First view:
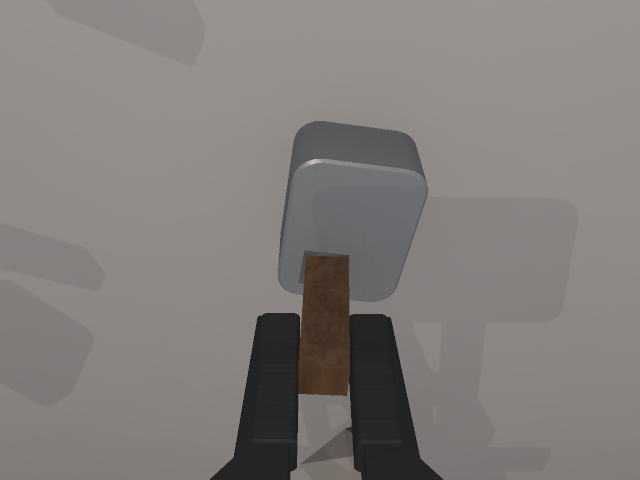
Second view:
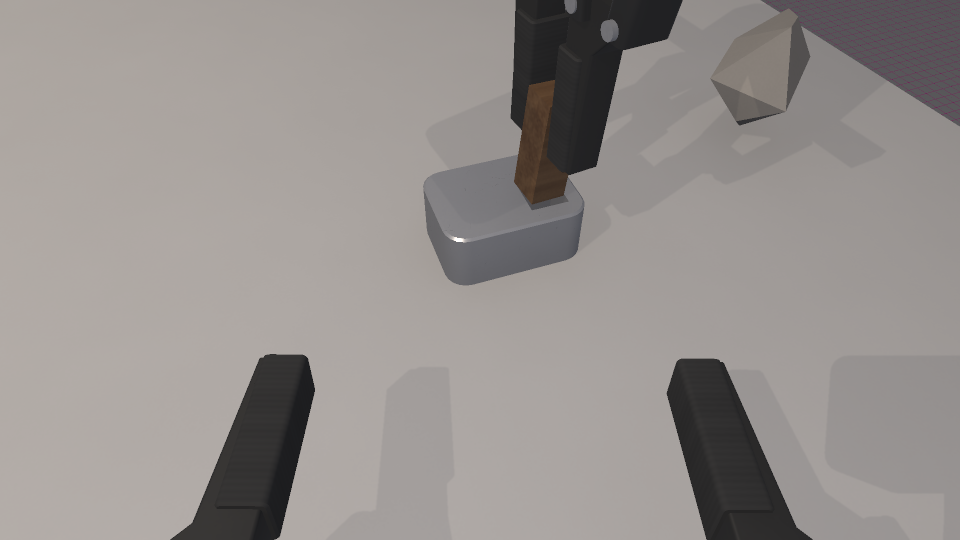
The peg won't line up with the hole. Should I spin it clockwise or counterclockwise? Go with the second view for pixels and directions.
Spin it 8° clockwise.
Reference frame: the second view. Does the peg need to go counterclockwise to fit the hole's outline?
No
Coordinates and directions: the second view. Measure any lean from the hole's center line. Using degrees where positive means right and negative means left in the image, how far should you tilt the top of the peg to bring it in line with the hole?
-5°
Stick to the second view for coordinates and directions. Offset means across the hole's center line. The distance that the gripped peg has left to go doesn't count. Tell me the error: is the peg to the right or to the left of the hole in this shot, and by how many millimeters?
To the left, 1 millimeter
